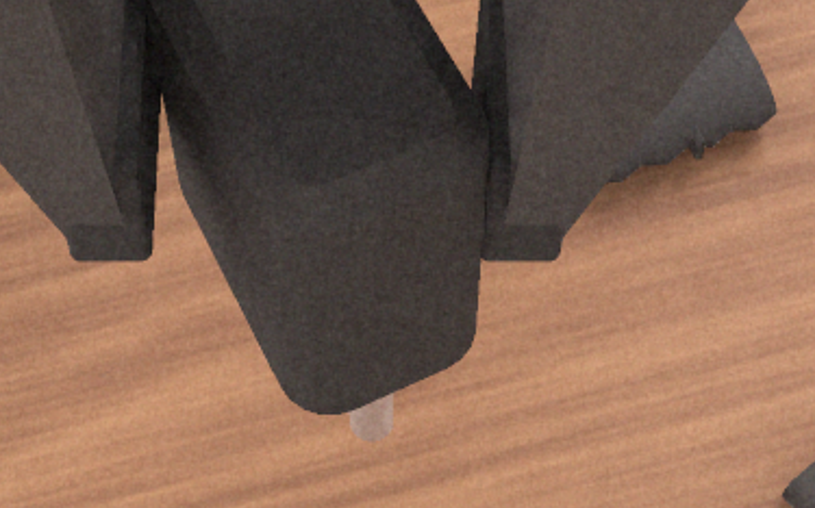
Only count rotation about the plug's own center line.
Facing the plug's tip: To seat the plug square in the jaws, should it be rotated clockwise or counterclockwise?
Counterclockwise
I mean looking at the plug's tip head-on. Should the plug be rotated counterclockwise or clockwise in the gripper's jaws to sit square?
Counterclockwise
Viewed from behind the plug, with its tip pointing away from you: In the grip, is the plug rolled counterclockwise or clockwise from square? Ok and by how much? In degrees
Counterclockwise, 25°
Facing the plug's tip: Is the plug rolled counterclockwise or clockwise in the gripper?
Clockwise
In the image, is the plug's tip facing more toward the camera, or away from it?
Away
